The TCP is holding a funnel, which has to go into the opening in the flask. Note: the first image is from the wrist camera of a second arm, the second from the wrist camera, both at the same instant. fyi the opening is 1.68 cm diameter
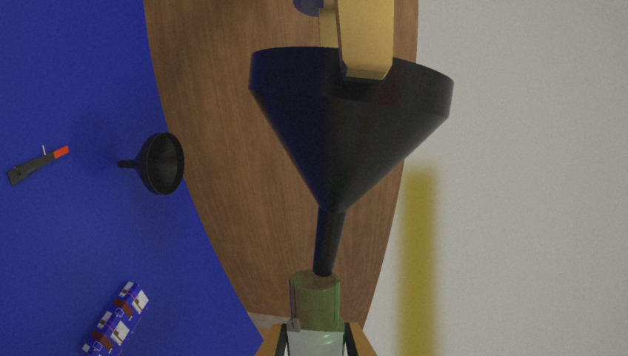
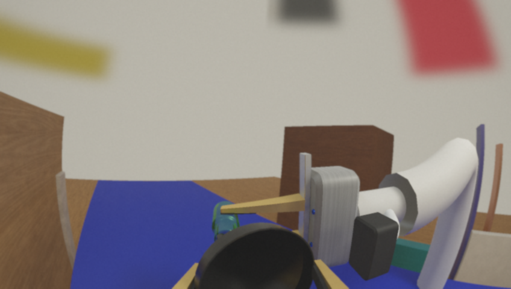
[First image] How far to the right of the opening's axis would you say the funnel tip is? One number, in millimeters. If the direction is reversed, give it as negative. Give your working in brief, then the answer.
Tip at (322, 270), opening at (314, 279)
Gap along the axis ≈ 1.9 mm
Pushed straight in, it lands at (322, 274)
Its miss has a component of 8.4 px to the right
Scale that way ≈ 2.45 px/mm
Offset = 8.4 / 2.45 = 3.4 mm
Answer: 3.4
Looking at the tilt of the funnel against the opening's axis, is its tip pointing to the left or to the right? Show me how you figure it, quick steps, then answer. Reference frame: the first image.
Tip at (322, 270)
50 mm back along its center line: (341, 151)
If it were straight, that would be at (320, 147)
The difference has a component of 18.6 px to the right
At about 2.8 px/mm, that's 18.6 / 2.8 = 6.6 mm
Its tail end leans asin(6.6 / 50) = 8° that way, so its tip points to the left
Answer: Left
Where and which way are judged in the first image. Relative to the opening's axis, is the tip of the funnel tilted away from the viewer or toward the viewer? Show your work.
If it were straight, the funnel would be seen about 65° from end-on
It's seen about 50° from end-on
Its tail end leans 65 - 50 = 15° toward the viewer, so its tip points away from the viewer
Answer: Away
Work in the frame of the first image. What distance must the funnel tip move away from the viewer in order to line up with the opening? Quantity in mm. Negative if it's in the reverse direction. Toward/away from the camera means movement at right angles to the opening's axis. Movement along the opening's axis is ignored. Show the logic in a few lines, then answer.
The first image: tip at (322, 270), opening at (314, 279)
The second image: tip at (221, 238), opening at (226, 240)
Let g be the gap along the axis, d the offset away from the first image's camera, and s the offset to the right in the first image
s ≈ 3.4 mm
In the first image it looks 3.6 mm out along the axis: 0.89 g + 0.46 d - 0.01 s = 3.6
In the second image it looks -4.2 mm across the axis (right is positive): -1.0 d - 0.02 s = -4.2
Solving: g = 1.9 mm, d = 4.1 mm
Answer: -4.1
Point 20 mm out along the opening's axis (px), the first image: (313, 232)
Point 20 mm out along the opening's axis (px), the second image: (227, 252)
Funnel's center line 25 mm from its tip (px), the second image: (230, 249)
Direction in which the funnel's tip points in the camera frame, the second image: [-0.41, 0.10, 0.91]
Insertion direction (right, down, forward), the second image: [-0.15, -0.04, 0.99]
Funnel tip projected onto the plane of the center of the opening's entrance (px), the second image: (221, 236)
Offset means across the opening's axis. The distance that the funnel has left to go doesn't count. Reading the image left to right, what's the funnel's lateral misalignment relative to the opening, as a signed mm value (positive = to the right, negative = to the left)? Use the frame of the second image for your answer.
-4.3 mm
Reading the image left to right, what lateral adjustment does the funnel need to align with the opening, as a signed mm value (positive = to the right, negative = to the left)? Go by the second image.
+4.3 mm
